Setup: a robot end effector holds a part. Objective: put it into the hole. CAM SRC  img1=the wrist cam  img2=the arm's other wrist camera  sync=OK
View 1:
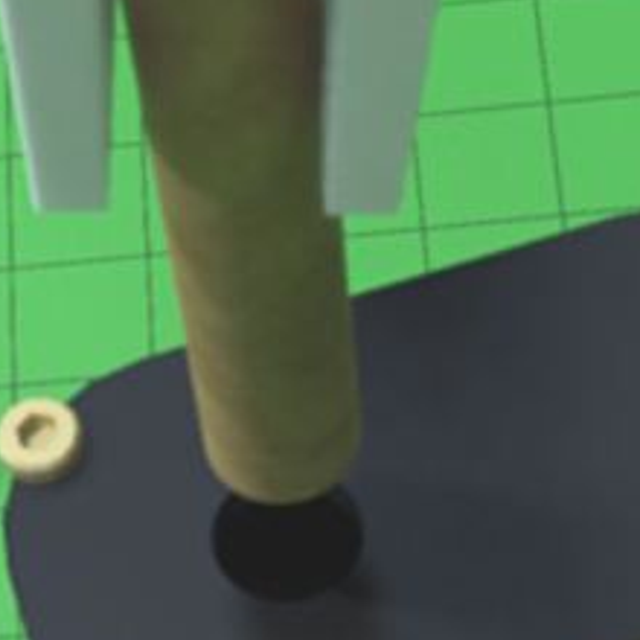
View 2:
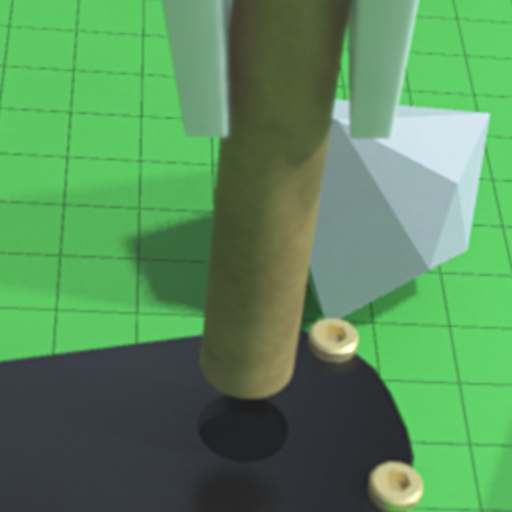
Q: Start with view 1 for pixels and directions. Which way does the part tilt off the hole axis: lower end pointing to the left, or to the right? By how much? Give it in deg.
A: 0 degrees

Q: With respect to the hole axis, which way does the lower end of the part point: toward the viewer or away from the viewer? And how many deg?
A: 0 degrees

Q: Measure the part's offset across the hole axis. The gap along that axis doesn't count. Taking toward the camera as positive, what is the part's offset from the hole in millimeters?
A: -1 mm

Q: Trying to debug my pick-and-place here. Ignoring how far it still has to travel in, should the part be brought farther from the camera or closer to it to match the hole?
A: Closer

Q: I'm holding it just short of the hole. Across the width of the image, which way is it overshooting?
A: To the right.

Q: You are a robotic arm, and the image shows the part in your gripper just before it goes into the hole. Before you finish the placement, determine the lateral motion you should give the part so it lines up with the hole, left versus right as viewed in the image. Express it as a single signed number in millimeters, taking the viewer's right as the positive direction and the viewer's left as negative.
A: -1 mm
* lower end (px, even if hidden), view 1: (284, 444)
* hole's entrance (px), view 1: (287, 534)
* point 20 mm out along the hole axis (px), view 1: (267, 397)
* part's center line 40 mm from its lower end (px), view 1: (236, 97)
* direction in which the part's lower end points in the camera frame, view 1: [0.09, 0.39, 0.91]
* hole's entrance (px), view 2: (242, 427)
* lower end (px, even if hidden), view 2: (245, 371)
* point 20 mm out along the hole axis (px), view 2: (256, 318)
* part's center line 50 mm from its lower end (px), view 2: (288, 21)
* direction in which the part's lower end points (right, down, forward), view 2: [-0.11, 0.64, 0.76]
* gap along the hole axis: 12 mm
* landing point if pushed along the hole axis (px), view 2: (237, 433)
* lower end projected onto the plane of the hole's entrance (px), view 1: (295, 521)

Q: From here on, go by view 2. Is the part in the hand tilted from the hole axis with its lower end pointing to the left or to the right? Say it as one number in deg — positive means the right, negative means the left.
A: 0
